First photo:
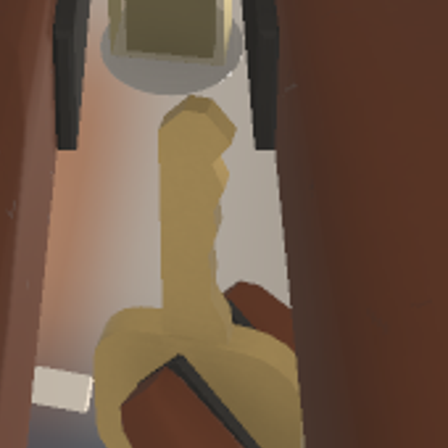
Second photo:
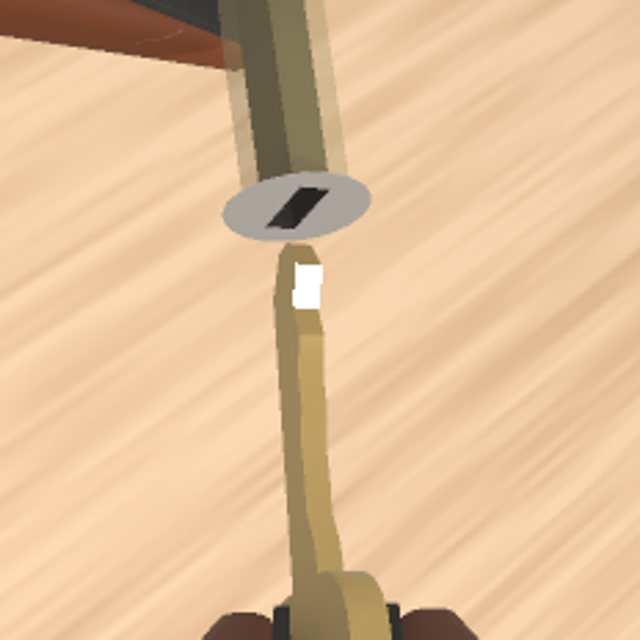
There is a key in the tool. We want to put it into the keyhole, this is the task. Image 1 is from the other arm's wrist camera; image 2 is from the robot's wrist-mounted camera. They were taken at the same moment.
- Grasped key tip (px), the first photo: [198, 104]
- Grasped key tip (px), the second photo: [295, 249]
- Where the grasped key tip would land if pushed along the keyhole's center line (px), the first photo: [197, 62]
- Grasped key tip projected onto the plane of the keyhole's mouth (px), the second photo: [287, 192]
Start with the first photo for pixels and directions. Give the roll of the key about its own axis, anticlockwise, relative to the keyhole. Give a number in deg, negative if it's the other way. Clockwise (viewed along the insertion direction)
7
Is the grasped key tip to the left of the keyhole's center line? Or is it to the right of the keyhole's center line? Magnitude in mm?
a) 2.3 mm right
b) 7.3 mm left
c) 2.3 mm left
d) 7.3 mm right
a
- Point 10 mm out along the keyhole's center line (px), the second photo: [311, 316]
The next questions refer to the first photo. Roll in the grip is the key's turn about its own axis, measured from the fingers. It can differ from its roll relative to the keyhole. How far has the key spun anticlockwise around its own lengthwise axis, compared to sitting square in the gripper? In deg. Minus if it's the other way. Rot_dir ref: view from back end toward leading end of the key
-19
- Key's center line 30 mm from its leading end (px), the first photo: [199, 334]
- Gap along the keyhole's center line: 5.2 mm
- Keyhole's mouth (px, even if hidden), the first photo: [172, 43]
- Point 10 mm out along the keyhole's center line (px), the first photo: [174, 122]
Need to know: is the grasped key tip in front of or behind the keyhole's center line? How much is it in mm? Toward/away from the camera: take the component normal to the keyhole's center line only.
In front, 2.5 mm
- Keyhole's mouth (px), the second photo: [296, 208]
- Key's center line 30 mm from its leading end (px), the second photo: [319, 594]
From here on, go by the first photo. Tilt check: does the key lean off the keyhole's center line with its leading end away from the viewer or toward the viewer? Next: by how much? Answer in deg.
Away, 4 degrees
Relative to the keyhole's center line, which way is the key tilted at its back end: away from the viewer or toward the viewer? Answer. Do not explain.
Toward
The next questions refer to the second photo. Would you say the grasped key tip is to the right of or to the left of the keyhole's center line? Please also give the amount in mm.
Left, 0.6 mm
